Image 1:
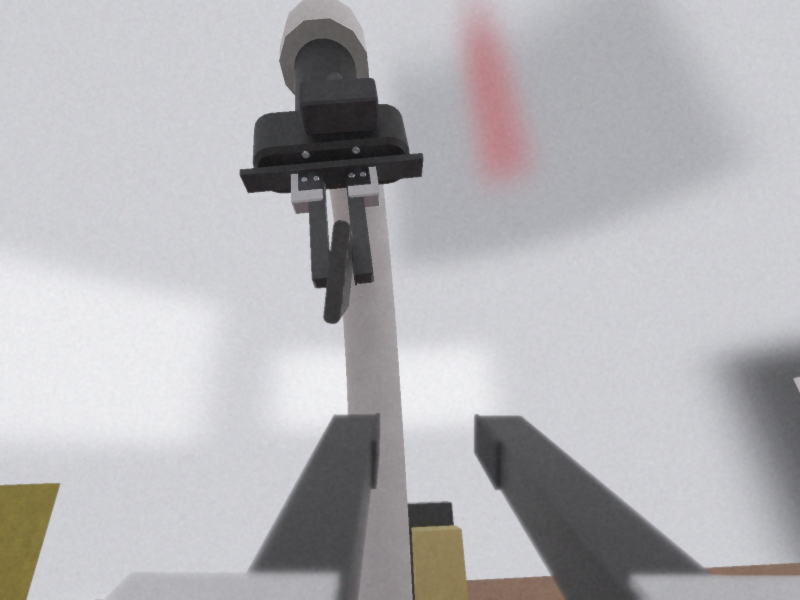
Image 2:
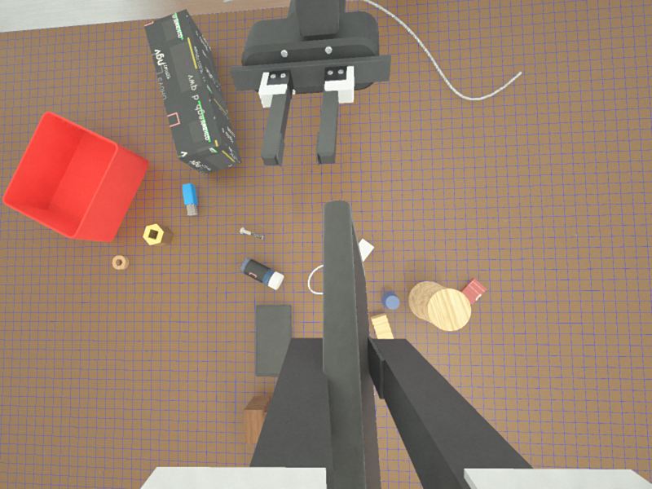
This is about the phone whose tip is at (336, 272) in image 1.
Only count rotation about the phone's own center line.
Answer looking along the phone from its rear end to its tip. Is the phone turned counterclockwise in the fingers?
yes

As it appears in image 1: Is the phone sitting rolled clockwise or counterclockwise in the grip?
clockwise

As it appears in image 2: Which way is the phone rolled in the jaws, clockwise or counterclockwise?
counterclockwise
